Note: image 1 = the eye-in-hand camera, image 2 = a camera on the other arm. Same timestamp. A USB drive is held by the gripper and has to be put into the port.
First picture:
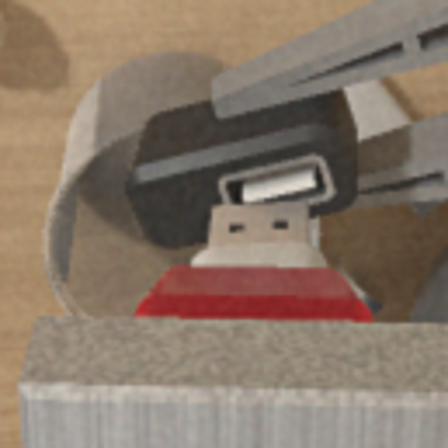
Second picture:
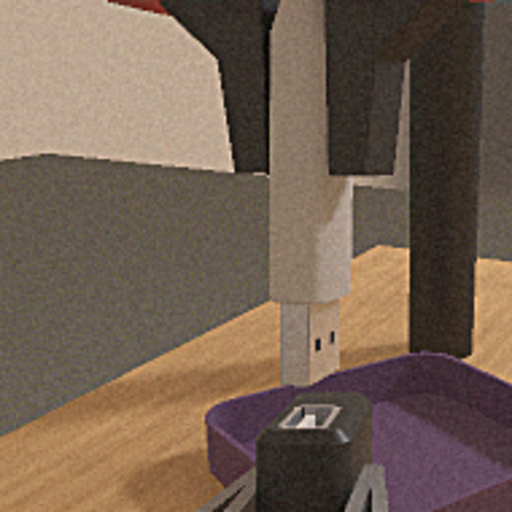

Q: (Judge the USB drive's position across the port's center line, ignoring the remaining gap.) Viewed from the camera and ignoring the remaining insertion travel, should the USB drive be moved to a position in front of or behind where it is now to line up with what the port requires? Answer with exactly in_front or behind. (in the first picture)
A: in_front

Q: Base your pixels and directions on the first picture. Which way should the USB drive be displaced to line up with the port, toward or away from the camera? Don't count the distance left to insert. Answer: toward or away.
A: toward

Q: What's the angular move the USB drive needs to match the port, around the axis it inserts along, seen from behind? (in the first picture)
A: 13 degrees counterclockwise

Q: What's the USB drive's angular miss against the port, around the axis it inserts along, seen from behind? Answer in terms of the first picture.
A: 13 degrees clockwise

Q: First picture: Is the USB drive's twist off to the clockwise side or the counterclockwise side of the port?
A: clockwise

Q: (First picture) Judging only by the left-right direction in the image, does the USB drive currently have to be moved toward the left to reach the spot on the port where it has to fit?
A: No

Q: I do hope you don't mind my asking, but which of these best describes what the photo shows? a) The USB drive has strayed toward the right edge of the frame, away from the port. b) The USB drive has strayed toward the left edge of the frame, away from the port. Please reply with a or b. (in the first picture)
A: b

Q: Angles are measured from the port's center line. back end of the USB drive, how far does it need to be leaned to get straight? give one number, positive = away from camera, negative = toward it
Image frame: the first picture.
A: +3°

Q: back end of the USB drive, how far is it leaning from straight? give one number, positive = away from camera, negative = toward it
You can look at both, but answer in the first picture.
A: -3°

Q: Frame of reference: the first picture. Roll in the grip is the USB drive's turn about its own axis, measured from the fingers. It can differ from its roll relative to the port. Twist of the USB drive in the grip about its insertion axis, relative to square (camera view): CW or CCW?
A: CCW

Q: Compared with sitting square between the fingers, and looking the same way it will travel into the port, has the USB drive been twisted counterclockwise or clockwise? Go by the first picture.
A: counterclockwise

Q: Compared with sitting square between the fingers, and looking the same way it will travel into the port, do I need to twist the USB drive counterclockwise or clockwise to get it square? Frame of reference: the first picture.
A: clockwise
